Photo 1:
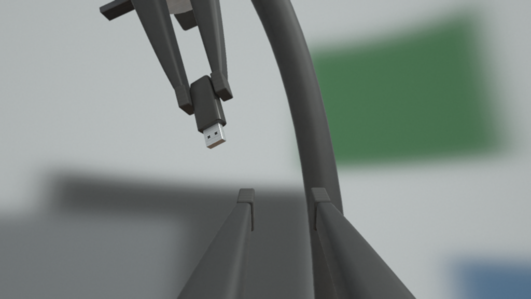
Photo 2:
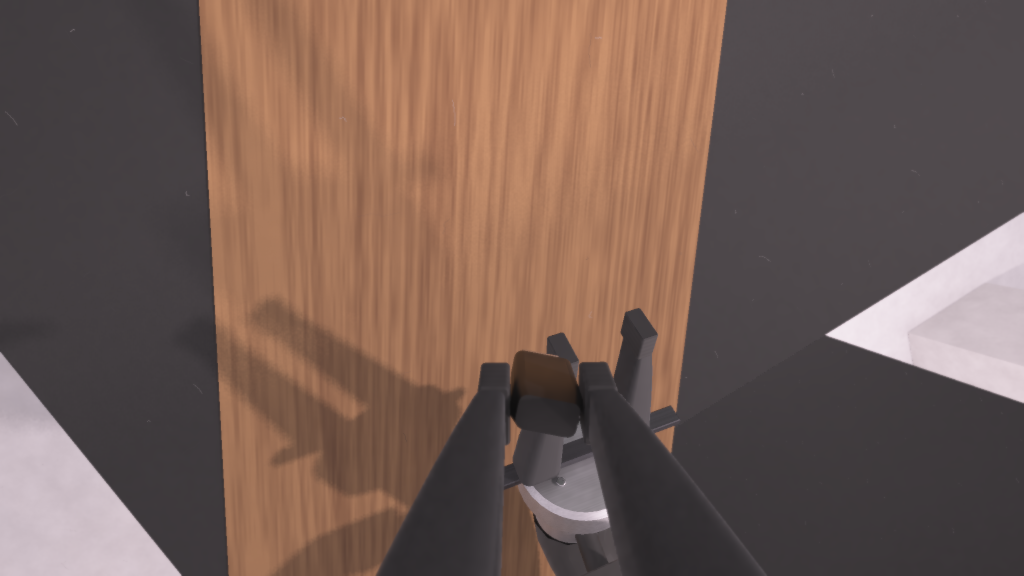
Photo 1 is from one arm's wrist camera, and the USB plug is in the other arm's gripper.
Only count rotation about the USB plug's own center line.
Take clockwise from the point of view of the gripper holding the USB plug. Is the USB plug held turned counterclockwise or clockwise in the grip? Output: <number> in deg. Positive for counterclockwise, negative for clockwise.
-12
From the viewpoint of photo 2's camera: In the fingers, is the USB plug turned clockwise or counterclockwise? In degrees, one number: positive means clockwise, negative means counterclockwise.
12
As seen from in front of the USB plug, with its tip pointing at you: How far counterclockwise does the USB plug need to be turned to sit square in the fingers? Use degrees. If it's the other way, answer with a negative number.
-12
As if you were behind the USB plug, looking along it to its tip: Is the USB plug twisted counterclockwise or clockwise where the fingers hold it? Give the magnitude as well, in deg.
clockwise, 12 degrees
